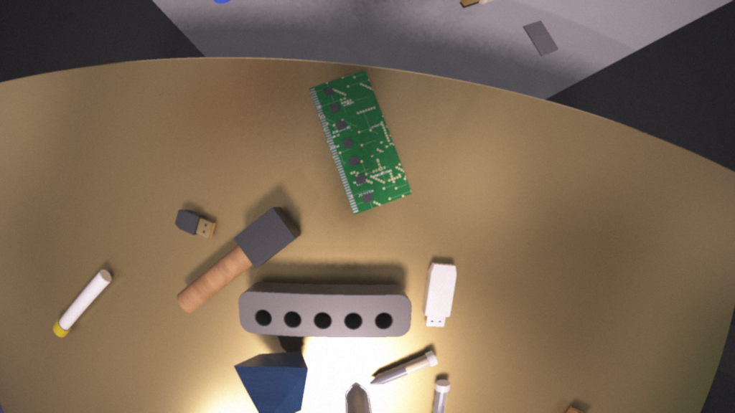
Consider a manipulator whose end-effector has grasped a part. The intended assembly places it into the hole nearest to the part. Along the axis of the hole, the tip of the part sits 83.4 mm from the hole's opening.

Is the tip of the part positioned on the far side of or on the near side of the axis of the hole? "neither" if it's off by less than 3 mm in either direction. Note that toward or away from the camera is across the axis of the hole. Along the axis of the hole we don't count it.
neither
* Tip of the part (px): (355, 384)
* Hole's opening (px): (353, 321)
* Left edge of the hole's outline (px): (344, 321)
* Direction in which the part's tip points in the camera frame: [-0.08, 0.00, 1.00]
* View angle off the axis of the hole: 20°
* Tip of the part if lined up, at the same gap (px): (355, 385)
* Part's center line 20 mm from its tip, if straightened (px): (357, 410)
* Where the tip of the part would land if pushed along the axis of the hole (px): (353, 320)
